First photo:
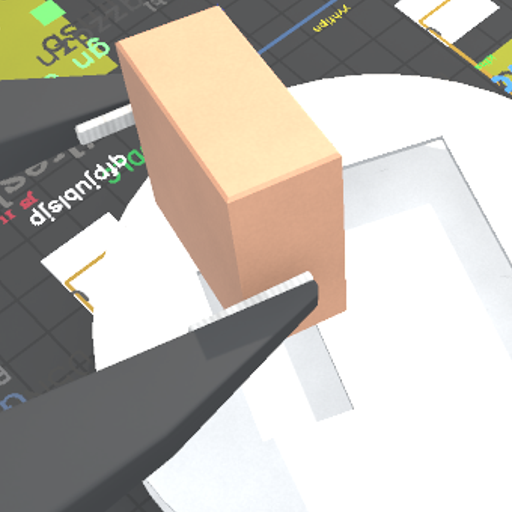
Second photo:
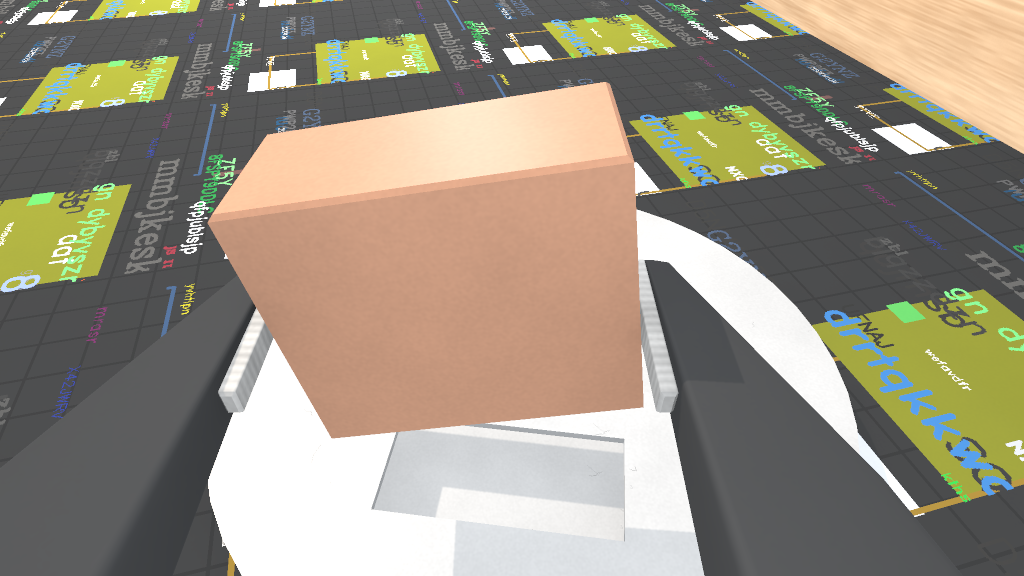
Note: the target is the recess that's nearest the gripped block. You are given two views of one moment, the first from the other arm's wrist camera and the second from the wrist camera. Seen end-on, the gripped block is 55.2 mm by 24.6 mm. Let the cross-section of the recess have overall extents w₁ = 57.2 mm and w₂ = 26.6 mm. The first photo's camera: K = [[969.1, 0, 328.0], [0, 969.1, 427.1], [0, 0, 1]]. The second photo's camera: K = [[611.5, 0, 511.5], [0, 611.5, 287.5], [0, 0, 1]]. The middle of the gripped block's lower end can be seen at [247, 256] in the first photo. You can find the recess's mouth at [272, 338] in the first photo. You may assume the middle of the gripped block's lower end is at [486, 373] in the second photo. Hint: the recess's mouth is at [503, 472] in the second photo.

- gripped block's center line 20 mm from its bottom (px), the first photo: [238, 196]
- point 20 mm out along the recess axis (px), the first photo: [269, 302]
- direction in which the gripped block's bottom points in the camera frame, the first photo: [0.04, 0.53, 0.85]
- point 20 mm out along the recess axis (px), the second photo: [503, 421]
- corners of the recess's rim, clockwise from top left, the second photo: [402, 414], [624, 438], [625, 541], [371, 509]
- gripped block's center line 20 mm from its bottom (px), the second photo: [464, 294]
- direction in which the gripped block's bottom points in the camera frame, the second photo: [0.16, 0.76, 0.63]
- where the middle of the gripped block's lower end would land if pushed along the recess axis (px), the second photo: [491, 486]
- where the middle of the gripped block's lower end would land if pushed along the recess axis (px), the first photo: [256, 336]
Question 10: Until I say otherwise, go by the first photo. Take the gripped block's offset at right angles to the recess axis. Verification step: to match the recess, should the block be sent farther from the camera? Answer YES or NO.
NO
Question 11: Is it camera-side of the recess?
No.
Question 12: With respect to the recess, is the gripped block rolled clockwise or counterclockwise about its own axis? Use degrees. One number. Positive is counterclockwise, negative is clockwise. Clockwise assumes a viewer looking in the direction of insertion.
+8
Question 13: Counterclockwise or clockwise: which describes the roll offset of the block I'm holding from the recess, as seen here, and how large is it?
Counterclockwise, 8°.
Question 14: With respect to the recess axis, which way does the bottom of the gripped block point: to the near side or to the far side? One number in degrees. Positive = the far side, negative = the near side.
-9
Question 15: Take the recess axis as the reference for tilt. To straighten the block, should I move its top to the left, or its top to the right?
Top to the right
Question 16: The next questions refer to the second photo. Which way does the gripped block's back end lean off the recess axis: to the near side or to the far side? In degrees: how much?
2° to the far side
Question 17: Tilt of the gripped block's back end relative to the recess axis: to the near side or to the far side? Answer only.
far side
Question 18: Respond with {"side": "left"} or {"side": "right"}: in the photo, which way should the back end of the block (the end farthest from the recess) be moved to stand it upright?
{"side": "right"}
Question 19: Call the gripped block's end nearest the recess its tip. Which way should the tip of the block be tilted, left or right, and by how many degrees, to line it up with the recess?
Left, 9 degrees
